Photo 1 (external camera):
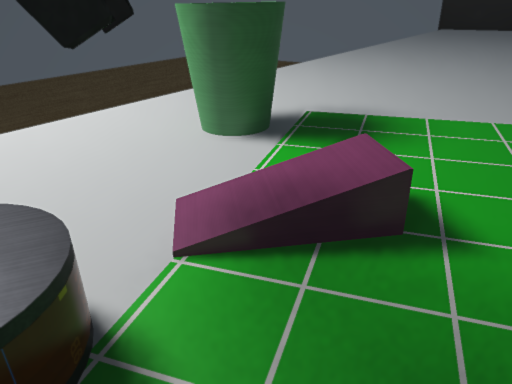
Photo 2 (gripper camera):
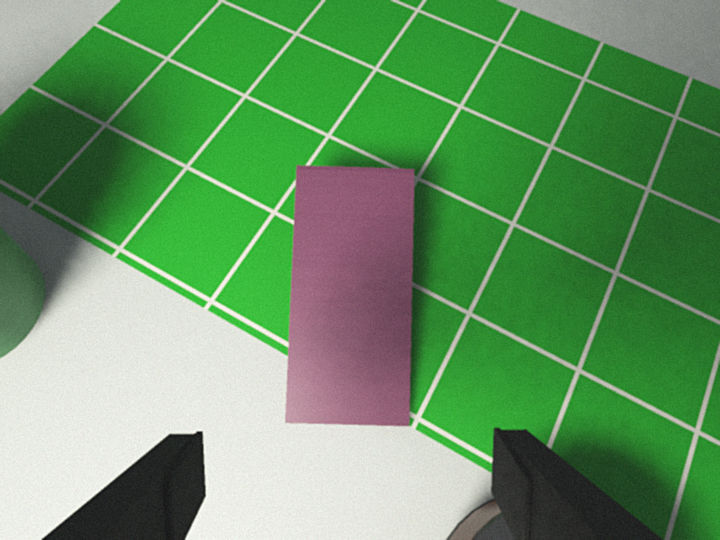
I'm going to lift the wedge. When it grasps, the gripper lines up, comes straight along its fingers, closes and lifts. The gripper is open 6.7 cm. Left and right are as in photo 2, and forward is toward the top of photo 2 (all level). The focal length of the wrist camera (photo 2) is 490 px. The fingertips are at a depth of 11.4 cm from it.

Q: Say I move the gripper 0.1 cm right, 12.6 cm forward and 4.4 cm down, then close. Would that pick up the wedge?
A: No
